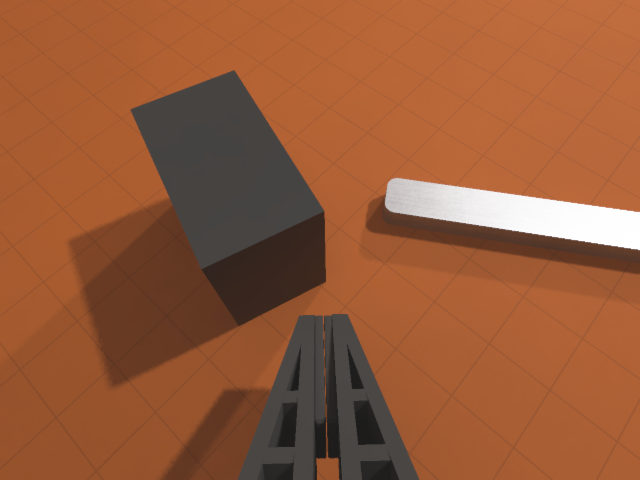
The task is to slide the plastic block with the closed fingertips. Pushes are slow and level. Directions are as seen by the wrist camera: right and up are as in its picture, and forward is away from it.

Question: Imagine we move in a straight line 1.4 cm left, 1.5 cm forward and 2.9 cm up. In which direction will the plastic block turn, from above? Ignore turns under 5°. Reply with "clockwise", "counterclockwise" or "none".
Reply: counterclockwise

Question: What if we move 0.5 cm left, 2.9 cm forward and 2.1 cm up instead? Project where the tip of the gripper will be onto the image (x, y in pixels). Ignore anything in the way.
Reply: (305, 239)
